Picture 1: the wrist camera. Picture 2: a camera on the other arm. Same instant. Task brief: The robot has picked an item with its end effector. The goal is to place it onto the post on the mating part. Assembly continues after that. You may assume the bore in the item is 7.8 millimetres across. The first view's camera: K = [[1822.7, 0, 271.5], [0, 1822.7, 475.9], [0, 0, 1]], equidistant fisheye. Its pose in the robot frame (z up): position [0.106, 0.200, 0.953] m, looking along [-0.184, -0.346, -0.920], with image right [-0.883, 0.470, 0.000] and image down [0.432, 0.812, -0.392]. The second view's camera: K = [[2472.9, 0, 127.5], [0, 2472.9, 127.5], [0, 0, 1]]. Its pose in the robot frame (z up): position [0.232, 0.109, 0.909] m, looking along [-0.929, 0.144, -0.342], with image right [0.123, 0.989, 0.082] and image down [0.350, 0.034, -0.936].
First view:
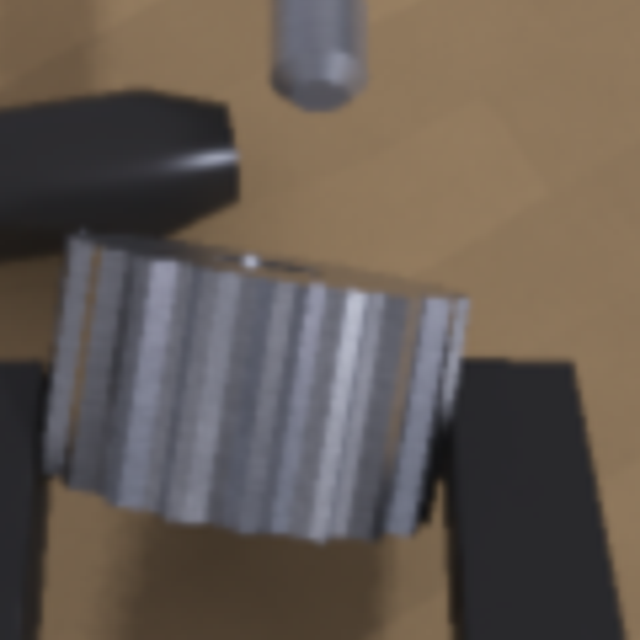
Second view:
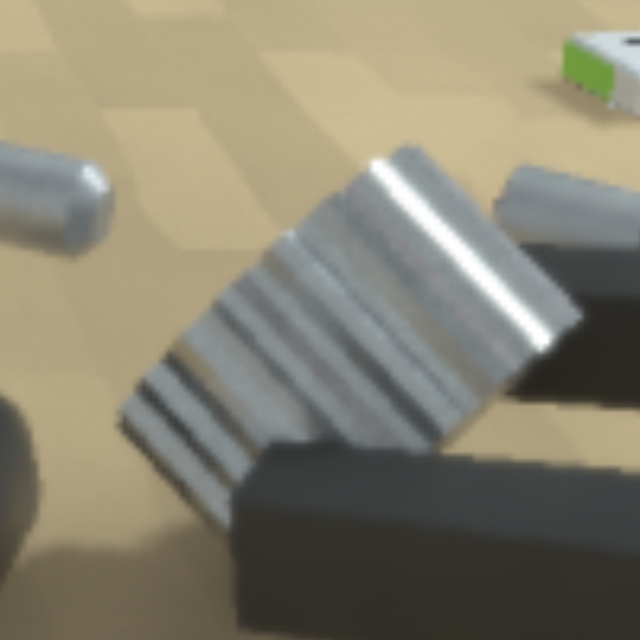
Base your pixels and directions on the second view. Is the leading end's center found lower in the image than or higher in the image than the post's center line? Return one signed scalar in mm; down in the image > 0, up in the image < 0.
2.3
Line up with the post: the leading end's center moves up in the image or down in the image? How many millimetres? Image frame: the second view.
up, 2.3 mm
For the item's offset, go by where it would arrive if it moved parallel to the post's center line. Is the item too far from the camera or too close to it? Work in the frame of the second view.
Too close to the camera, by 3.0 mm.
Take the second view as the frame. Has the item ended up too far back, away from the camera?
No
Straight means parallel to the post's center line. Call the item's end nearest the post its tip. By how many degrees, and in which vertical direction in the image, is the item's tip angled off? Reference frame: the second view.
34° up
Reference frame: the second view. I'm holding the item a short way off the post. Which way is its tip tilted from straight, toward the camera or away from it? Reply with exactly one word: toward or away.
toward
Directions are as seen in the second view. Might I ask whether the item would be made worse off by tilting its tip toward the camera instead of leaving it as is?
Yes
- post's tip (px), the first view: (319, 96)
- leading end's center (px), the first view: (269, 264)
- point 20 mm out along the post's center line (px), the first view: (323, 335)
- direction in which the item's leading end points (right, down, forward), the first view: [0.15, -0.97, -0.18]
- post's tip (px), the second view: (104, 215)
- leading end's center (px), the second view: (267, 285)
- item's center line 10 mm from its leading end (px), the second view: (366, 391)
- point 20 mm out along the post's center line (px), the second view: (367, 273)
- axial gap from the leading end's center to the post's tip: 13.9 mm
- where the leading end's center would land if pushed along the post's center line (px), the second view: (84, 244)
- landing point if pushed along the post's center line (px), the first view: (269, 103)
